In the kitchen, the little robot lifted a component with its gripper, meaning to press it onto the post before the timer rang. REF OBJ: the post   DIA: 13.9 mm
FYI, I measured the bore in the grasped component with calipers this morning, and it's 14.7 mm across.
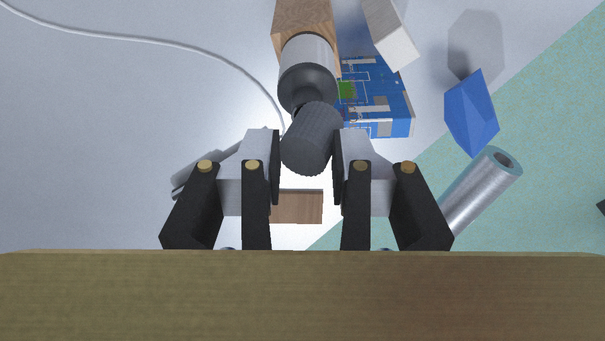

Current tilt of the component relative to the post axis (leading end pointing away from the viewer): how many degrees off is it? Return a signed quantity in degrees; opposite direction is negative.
-4
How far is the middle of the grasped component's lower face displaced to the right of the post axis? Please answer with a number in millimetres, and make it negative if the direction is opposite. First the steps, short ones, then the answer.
Leading end at [321, 121], post at [307, 116]
Gap along the axis ≈ 4.7 mm
Pushed straight on, it lands at [320, 114]
Its miss has a component of 13.7 px to the right
Scale that way ≈ 2.38 px/mm
Offset = 13.7 / 2.38 = 5.8 mm
Answer: +5.8
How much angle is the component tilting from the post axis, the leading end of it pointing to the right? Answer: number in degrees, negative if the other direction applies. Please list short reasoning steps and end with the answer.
Leading end at [321, 121]
20 mm back along its center line: [303, 152]
If it were straight, that would be at [322, 152]
The difference has a component of 18.9 px to the left
At about 2.68 px/mm, that's 18.9 / 2.68 = 7.1 mm
Its tail end leans asin(7.1 / 20) = 21° that way, so its leading end points to the right
Answer: +21
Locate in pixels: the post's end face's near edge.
[306, 102]
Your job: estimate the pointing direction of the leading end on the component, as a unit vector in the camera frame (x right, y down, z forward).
[0.36, -0.68, 0.64]
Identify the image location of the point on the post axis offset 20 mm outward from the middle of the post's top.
[307, 146]
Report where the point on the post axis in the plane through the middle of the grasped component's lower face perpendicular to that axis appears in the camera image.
[307, 122]
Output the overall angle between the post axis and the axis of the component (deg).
21
